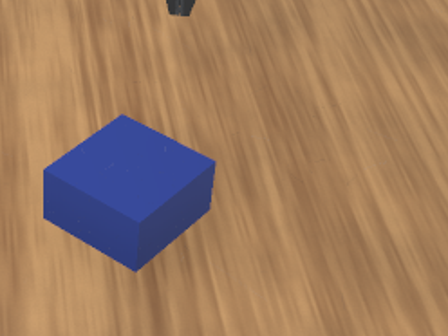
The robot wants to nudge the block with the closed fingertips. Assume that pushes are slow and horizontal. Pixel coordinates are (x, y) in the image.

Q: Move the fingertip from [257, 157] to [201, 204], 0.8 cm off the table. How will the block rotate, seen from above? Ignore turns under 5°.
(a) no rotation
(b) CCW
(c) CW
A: c
